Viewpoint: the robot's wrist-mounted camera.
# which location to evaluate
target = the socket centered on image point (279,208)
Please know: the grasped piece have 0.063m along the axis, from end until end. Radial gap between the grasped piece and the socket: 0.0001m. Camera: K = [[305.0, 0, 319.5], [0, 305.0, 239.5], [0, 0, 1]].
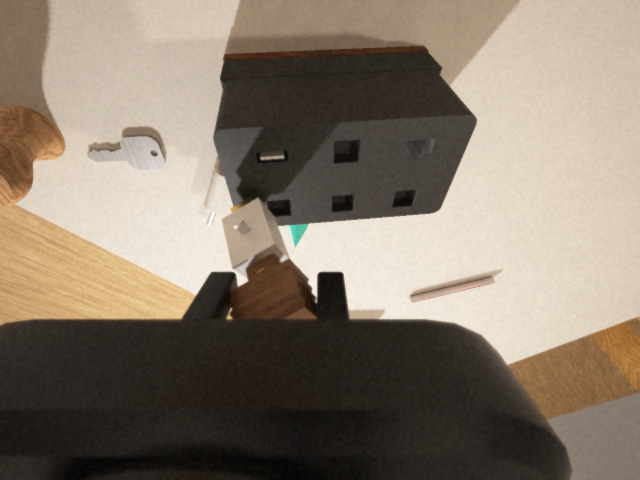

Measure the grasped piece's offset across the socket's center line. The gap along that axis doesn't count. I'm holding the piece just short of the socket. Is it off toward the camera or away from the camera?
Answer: It's off toward the camera.

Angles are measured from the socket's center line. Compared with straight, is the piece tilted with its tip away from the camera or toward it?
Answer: It's tilted with its tip away from the camera.

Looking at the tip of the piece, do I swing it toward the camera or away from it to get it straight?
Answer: Toward

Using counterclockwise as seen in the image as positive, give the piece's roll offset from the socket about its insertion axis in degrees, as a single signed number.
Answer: 22

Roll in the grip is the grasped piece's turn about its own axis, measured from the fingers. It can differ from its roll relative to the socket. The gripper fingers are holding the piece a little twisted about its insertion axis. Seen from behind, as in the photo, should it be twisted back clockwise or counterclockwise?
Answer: Clockwise

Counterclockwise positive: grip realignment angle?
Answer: -22°

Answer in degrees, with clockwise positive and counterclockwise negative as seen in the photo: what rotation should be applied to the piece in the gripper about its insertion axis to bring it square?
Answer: +22°

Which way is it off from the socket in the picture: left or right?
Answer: Left

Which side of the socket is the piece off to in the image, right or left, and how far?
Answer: Left, 15.4 mm

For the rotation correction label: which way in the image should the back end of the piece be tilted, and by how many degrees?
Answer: Left, 13°

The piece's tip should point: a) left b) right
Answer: b

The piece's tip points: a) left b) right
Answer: a
